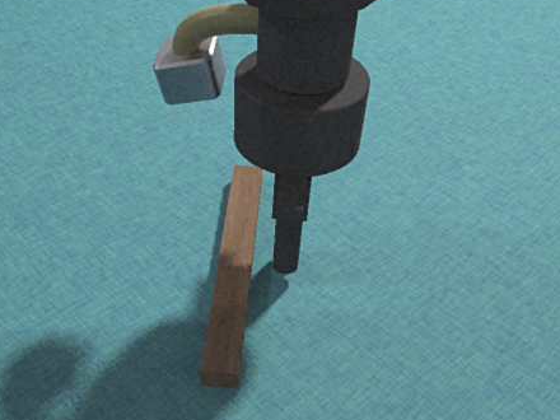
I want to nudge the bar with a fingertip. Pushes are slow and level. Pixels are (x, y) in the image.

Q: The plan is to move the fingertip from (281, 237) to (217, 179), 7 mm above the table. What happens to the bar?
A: It slides, and turns counterclockwise by about 20° (seen from above).
